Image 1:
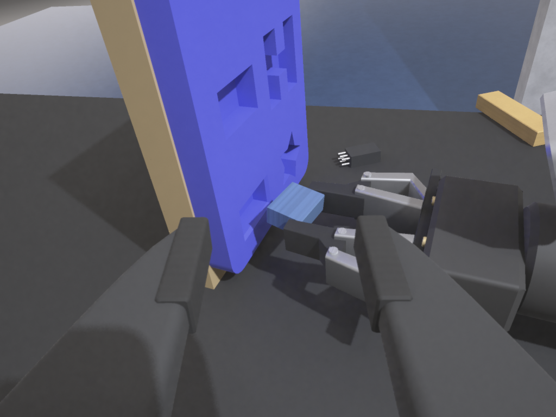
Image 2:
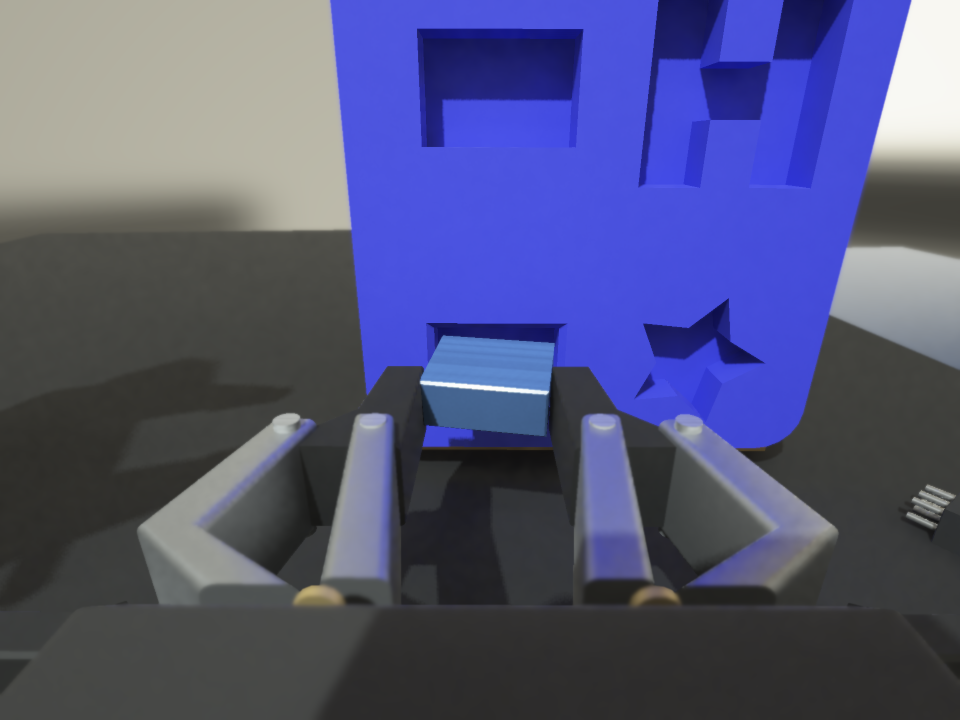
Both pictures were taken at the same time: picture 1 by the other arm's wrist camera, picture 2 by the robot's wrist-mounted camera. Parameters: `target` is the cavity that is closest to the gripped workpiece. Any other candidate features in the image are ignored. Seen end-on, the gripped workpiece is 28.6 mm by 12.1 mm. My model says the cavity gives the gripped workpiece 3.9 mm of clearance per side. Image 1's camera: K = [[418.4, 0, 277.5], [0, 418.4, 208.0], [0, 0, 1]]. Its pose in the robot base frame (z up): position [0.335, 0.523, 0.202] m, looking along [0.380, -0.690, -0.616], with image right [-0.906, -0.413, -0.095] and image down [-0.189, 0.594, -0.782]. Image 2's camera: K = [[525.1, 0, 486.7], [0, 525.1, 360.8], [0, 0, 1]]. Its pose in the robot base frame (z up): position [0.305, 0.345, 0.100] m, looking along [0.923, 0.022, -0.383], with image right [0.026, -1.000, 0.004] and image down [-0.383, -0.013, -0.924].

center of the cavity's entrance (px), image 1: (256, 206)
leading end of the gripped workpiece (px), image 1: (279, 201)
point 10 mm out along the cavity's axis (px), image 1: (270, 209)
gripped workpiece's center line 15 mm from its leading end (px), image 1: (300, 210)
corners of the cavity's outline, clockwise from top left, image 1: (266, 178), (269, 202), (245, 237), (241, 211)
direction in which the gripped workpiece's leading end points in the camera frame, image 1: [-0.84, -0.37, 0.39]
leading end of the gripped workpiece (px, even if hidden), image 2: (498, 359)
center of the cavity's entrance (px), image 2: (496, 362)
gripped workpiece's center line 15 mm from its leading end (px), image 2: (488, 390)
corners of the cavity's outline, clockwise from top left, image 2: (433, 329), (560, 330), (556, 392), (435, 392)
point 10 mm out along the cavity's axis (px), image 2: (496, 376)
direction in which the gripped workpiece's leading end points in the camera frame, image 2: [0.16, -0.49, 0.86]
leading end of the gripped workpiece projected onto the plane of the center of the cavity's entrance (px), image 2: (497, 337)
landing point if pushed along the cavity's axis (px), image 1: (255, 197)
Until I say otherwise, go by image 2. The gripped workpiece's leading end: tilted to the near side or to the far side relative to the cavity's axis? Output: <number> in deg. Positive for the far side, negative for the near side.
-7
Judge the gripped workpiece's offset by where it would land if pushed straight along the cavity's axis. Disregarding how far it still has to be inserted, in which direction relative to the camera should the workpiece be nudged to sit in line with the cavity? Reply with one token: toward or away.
away
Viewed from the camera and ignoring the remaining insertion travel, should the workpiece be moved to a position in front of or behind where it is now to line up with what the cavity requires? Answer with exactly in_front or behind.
behind
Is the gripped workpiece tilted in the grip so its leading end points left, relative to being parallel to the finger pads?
no
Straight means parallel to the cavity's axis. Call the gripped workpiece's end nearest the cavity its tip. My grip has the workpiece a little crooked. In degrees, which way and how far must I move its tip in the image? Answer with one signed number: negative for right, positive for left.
10°
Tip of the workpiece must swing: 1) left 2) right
1
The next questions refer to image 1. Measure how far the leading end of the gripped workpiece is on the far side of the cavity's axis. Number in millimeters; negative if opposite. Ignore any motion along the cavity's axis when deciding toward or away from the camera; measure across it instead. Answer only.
-4.9
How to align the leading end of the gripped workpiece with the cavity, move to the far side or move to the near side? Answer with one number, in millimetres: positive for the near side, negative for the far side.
-4.9
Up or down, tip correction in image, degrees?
Down 12°
